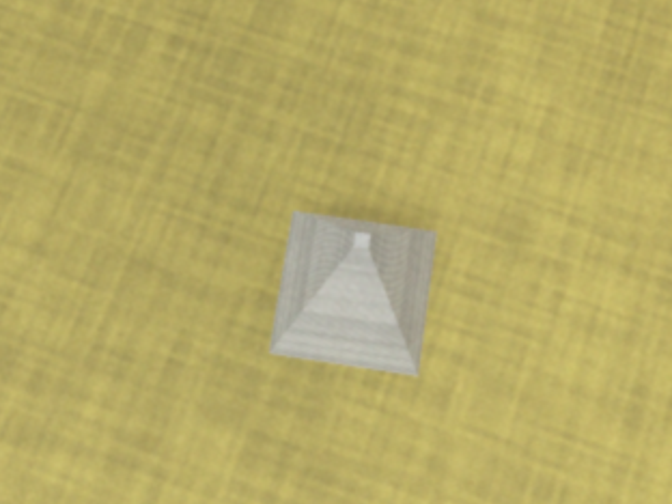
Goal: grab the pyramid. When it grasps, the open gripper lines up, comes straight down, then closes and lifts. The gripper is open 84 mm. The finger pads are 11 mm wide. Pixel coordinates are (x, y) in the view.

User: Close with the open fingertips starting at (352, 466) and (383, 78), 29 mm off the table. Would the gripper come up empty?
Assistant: No
